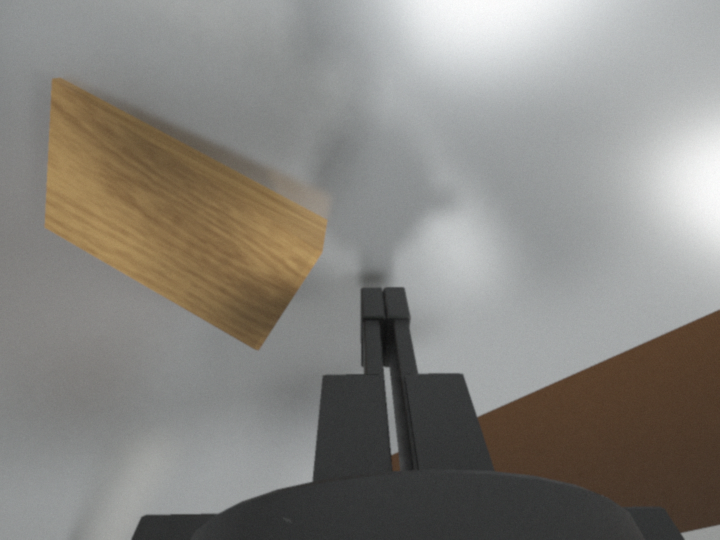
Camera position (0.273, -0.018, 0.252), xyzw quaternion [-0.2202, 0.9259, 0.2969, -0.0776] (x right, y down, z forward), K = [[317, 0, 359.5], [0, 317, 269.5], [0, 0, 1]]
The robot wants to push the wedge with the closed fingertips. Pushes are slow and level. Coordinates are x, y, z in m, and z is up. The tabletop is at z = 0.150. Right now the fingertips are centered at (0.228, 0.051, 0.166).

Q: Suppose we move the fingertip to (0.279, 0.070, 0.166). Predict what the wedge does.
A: It slides, and turns clockwise by about 10° (seen from above).

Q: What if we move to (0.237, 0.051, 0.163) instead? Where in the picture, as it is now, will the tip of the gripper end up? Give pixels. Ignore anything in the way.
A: (359, 300)

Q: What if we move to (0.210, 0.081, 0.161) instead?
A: (382, 362)
